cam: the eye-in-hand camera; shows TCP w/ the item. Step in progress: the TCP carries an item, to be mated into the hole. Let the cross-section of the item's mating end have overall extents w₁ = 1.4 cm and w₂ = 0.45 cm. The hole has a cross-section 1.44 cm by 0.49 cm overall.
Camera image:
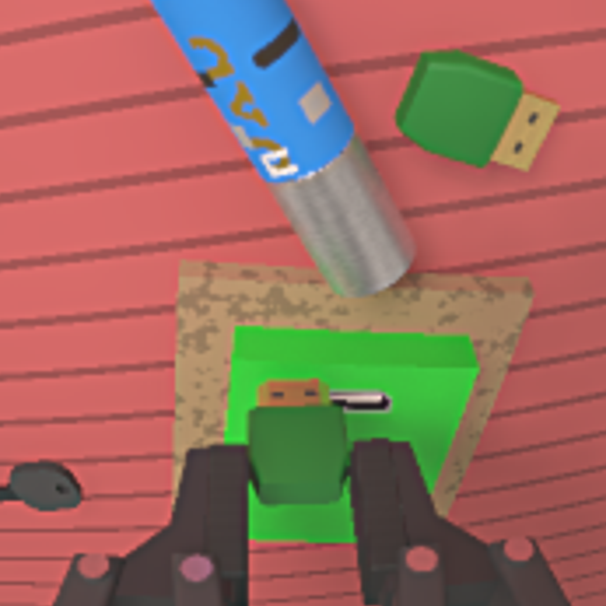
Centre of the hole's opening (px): (355, 401)
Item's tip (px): (292, 387)
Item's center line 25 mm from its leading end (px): (299, 485)

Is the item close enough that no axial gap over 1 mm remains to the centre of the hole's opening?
No
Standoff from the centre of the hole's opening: 2.9 mm
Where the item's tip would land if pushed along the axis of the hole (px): (292, 376)
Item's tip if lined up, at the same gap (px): (356, 411)

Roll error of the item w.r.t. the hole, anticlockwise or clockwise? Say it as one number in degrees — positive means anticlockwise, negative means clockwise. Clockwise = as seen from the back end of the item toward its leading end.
5

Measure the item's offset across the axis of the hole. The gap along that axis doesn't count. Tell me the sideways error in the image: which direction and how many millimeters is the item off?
Left, 12.2 mm

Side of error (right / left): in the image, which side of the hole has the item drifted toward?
Left

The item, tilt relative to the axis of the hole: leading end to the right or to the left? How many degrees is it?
Left, 1°

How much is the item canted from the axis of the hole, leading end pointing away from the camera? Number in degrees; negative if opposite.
2

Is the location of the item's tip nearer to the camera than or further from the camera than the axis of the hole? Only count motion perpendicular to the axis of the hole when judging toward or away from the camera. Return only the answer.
Nearer

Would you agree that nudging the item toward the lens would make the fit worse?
Yes
